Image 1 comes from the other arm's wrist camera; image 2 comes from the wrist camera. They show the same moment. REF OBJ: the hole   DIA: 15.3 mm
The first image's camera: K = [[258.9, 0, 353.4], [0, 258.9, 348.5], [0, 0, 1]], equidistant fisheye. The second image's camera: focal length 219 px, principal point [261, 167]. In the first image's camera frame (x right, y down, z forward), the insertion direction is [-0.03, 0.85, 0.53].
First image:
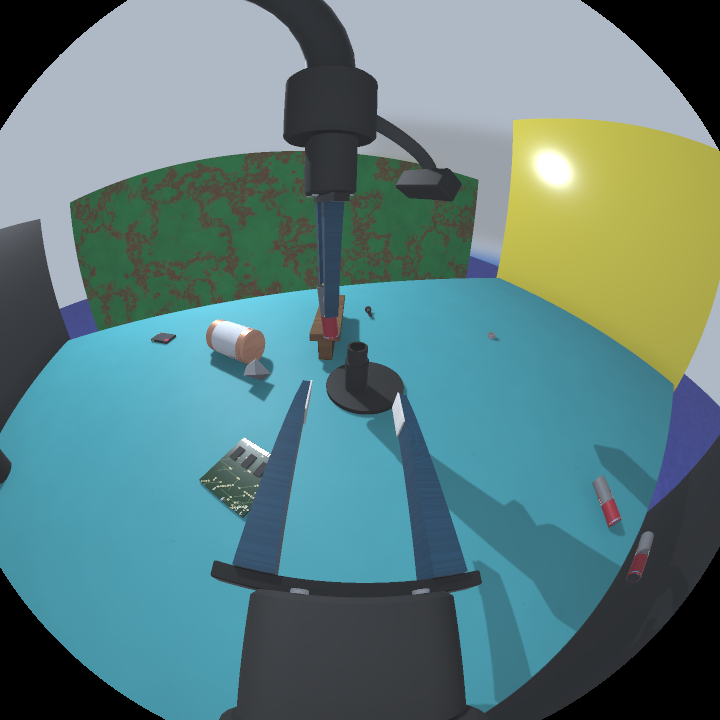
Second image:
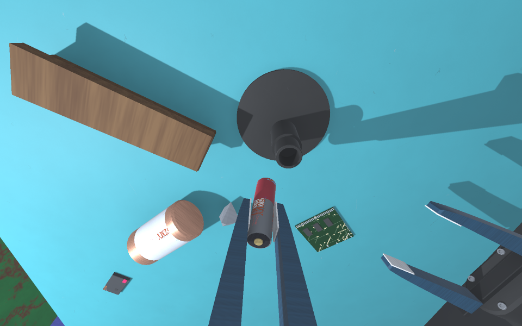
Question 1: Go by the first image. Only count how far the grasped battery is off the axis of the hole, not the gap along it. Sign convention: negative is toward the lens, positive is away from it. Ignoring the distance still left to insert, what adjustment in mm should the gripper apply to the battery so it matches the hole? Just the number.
-6.2
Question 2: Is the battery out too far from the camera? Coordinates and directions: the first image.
Yes
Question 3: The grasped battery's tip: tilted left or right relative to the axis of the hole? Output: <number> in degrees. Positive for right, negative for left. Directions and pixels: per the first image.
6
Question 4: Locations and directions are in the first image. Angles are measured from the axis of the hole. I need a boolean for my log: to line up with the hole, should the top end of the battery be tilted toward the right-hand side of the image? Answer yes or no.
yes
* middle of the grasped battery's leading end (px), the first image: [331, 336]
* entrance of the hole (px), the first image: [357, 346]
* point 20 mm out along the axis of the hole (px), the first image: [358, 327]
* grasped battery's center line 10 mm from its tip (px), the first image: [330, 327]
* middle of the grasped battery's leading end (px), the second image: [266, 184]
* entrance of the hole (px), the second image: [289, 157]
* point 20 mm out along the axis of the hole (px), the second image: [292, 171]
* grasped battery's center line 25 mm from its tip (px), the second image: [263, 208]
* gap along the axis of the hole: 6.6 mm
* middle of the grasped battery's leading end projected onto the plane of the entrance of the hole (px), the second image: [266, 179]
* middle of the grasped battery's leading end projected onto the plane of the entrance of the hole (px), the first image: [331, 342]
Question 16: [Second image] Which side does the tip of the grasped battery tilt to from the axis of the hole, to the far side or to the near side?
near side
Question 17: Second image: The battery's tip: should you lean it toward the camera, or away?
away
